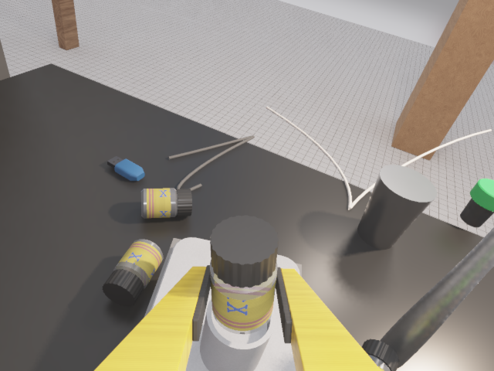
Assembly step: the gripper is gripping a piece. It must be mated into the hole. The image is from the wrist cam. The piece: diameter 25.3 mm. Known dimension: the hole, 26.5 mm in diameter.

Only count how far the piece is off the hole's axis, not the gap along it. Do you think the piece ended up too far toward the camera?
Yes
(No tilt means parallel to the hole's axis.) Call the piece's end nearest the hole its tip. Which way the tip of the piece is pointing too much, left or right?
It points too much to the right.
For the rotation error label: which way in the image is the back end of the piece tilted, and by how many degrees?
Left, 9°
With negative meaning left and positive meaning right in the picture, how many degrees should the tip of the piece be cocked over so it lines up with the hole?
-9°
